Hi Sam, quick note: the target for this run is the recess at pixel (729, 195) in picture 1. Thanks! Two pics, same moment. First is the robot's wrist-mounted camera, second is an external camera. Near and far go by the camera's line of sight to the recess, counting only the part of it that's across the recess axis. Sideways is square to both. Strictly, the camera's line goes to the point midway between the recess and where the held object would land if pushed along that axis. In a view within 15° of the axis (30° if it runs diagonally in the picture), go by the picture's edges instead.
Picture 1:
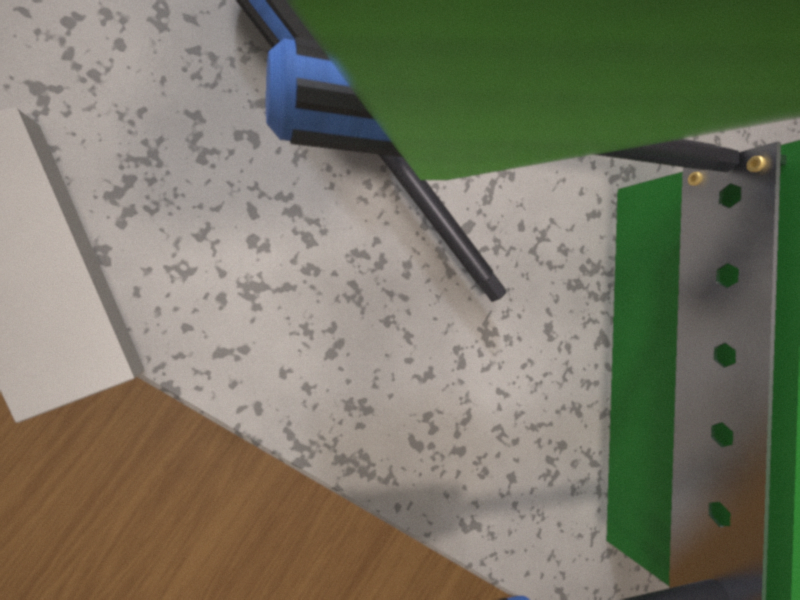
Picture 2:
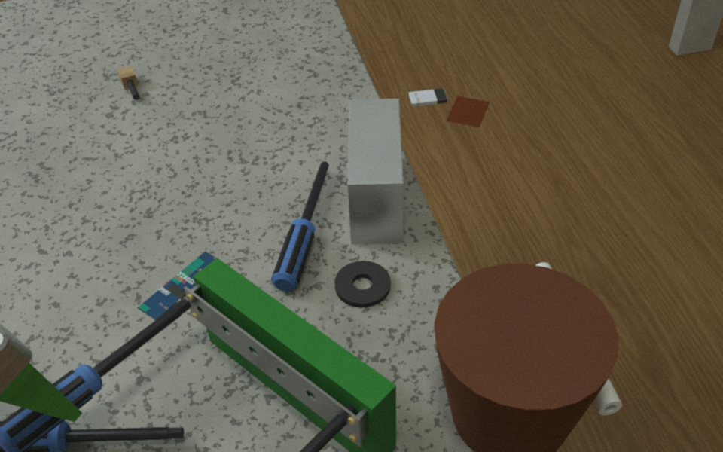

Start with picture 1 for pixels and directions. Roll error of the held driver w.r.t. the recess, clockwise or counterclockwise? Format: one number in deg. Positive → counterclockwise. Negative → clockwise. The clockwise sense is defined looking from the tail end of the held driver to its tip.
0
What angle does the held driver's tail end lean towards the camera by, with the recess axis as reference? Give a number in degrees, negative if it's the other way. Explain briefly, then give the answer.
If it were straight, the held driver would be seen about 39° from end-on
It's seen about 36° from end-on
Its tail end leans 39 - 36 = 3° closer to the camera, so its tip points farther from the camera
Final answer: +3
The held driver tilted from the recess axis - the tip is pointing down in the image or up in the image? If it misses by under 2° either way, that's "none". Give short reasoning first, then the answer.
Tip at (728, 160)
50 mm back along its center line: (611, 142)
If it were straight, that would be at (606, 140)
The difference has a component of 1.4 px down in the image
At about 3.67 px/mm, that's 1.4 / 3.67 = 0.4 mm
Its tail end leans asin(0.4 / 50) = 0° that way
Final answer: none
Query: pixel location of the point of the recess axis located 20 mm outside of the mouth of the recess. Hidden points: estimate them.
(684, 189)
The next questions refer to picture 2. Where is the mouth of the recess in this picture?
(200, 310)
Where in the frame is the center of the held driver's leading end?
(187, 303)
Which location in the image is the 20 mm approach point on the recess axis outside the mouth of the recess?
(178, 328)
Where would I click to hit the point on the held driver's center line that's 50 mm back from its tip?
(130, 346)
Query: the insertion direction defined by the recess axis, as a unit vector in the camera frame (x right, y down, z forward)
[0.66, -0.55, 0.51]
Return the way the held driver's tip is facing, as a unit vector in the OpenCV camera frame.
[0.65, -0.53, 0.55]
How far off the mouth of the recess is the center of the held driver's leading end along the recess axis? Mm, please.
1.6 mm
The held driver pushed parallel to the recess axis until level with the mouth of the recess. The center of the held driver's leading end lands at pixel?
(189, 301)
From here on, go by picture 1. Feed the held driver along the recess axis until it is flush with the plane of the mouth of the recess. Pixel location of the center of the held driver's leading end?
(731, 160)
